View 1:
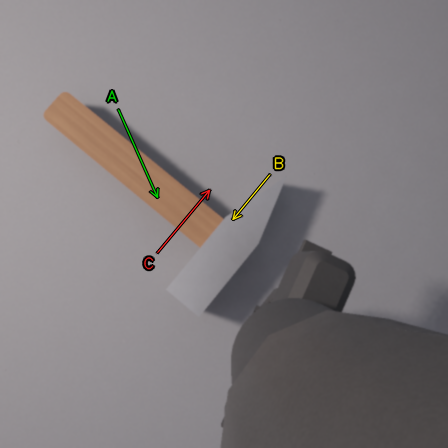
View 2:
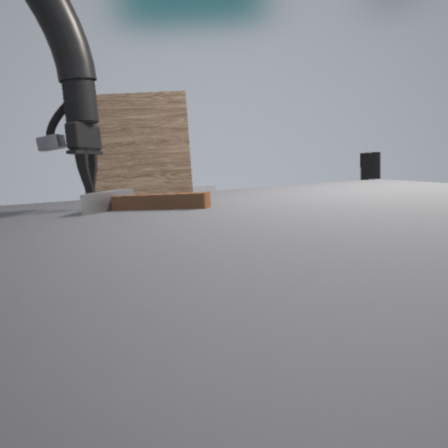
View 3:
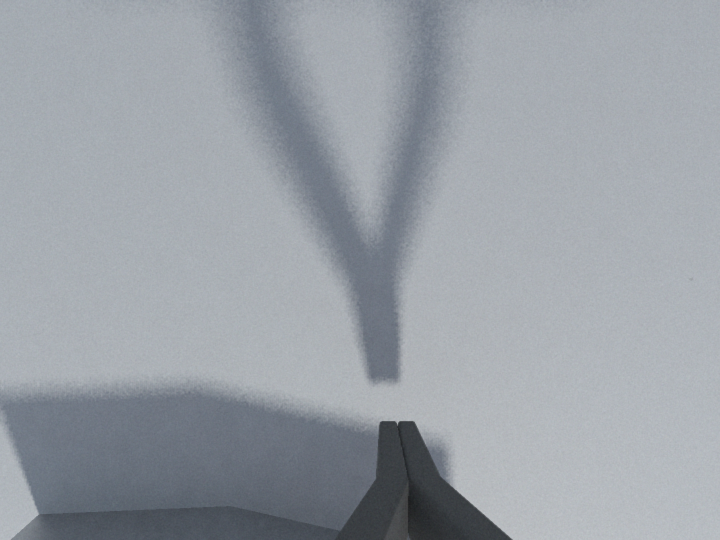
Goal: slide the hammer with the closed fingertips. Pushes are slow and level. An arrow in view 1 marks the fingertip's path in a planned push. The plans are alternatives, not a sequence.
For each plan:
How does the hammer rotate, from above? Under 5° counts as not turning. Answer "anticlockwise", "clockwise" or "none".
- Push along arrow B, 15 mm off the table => clockwise
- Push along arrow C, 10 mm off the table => clockwise
